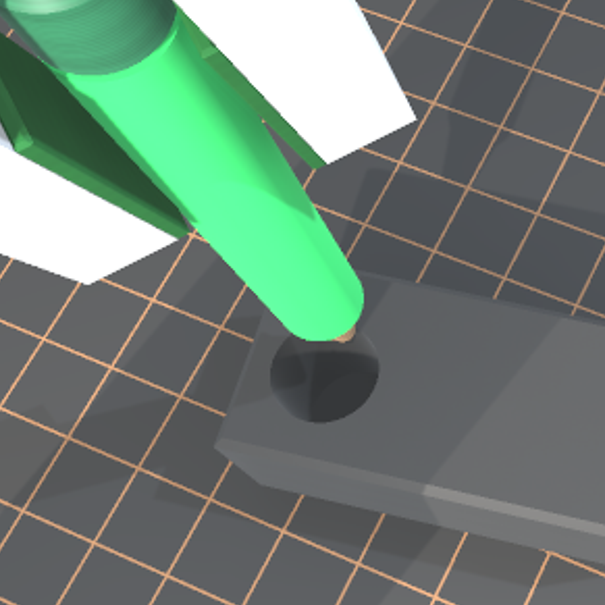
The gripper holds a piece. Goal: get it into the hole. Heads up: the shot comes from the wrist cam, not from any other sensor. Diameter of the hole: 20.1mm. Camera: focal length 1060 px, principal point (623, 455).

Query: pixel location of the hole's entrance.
(324, 371)

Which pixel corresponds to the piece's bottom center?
(350, 339)

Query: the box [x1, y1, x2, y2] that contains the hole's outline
[270, 321, 378, 422]

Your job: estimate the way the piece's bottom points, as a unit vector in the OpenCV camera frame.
[-0.03, 0.19, 0.98]

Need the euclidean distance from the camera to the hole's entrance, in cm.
20.2 cm

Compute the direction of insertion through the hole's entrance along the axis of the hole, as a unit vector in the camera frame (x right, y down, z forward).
[0.02, 0.31, 0.95]

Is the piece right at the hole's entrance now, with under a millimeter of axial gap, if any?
yes

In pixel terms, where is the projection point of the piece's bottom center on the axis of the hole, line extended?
(324, 370)

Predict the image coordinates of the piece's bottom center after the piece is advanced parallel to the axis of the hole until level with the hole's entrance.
(350, 340)

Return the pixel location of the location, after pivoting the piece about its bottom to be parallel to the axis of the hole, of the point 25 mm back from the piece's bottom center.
(308, 276)

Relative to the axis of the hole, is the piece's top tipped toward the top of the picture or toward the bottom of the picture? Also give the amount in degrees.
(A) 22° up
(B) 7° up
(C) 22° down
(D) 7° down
D

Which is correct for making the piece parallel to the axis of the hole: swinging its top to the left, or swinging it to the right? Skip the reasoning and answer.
left

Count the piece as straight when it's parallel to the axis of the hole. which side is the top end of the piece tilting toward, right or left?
right

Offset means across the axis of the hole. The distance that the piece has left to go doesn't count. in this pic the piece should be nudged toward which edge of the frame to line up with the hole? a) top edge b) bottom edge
b

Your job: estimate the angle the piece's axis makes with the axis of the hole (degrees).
8
